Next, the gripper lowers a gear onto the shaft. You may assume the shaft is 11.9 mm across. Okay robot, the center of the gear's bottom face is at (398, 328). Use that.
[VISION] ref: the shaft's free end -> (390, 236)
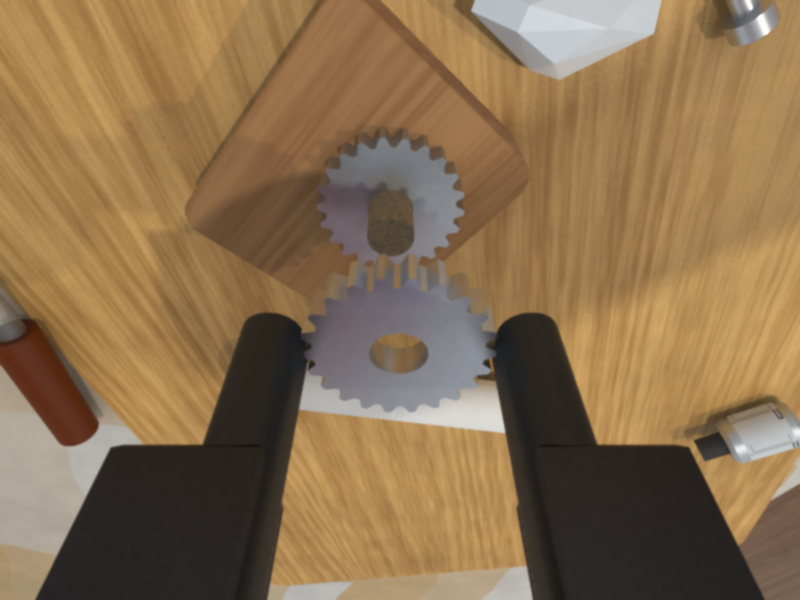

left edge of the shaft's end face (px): (367, 236)
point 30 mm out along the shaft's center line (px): (390, 316)
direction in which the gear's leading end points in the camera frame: [0.01, -0.66, 0.75]
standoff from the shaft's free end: 2.7 cm
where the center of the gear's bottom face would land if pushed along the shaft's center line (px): (397, 256)
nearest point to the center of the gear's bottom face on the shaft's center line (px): (390, 307)
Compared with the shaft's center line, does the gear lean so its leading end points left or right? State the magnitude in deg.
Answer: 1 deg right
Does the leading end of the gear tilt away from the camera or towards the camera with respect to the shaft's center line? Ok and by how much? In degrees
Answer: 2 deg towards
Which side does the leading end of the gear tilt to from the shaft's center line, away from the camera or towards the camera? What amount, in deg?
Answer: 2 deg towards
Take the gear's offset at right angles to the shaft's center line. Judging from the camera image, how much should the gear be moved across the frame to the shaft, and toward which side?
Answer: 2 mm toward the left
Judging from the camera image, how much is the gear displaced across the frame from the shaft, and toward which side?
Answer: 2 mm toward the right
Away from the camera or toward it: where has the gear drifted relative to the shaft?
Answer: Away from it
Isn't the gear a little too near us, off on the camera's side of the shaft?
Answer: No
